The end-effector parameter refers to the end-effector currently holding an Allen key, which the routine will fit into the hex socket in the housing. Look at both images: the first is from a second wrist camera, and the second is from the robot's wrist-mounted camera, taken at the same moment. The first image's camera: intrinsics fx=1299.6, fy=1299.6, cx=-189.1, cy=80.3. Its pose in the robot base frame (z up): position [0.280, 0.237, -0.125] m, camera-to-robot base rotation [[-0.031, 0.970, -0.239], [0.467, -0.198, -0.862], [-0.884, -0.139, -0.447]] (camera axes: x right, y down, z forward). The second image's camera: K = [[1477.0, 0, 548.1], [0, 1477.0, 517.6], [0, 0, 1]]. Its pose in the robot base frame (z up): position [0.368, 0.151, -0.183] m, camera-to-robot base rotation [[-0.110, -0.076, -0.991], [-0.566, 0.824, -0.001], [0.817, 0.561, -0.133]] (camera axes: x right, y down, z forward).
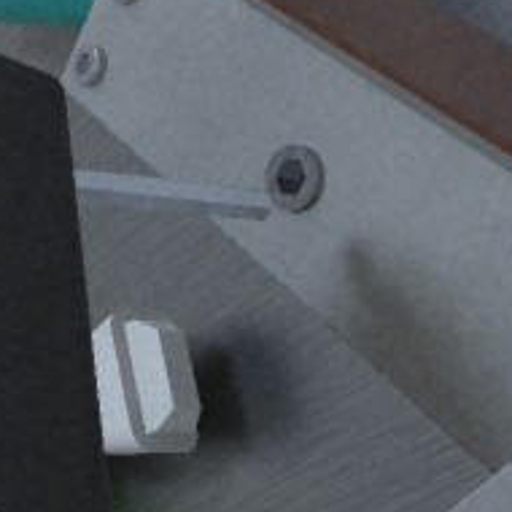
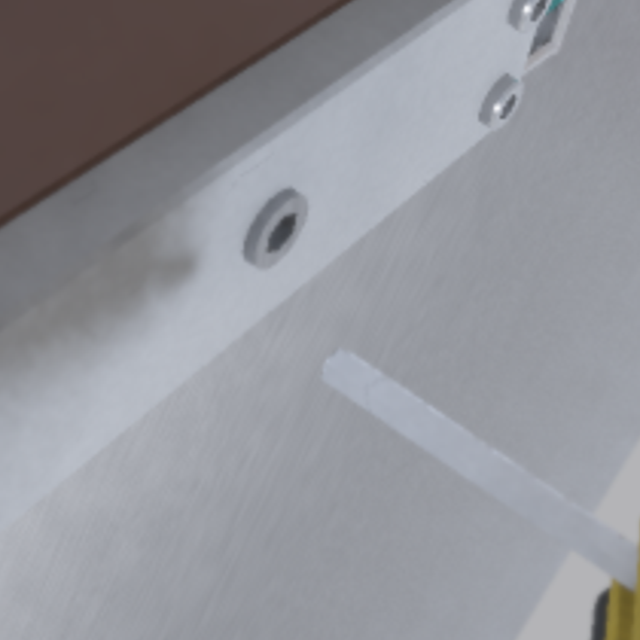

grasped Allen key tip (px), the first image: (261, 205)
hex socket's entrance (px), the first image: (290, 177)
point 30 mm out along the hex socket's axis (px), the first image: (53, 142)
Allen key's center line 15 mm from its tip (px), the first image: (136, 191)
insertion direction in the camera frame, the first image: [0.88, 0.14, 0.45]
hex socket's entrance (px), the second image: (281, 233)
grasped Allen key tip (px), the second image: (332, 362)
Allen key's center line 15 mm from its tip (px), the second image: (495, 473)
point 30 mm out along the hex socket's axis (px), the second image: (595, 444)
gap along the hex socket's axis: 10.8 mm
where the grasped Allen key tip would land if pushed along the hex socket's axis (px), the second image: (217, 284)
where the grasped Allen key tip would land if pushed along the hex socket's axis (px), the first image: (343, 216)
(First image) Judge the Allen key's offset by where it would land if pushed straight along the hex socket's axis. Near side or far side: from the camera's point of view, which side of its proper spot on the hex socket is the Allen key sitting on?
Near side
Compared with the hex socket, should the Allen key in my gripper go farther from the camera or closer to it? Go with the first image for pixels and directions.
It should go farther from the camera.
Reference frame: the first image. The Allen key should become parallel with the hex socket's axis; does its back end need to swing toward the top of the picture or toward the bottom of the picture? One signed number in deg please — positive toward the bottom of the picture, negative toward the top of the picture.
-0.8
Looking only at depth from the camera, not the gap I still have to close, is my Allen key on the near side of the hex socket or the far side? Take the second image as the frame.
It's on the near side.
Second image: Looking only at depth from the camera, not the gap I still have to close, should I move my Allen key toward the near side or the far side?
Toward the far side.
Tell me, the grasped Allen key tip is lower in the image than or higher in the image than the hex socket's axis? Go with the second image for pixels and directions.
lower
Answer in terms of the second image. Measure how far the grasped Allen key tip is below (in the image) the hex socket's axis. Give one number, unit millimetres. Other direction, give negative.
6.0
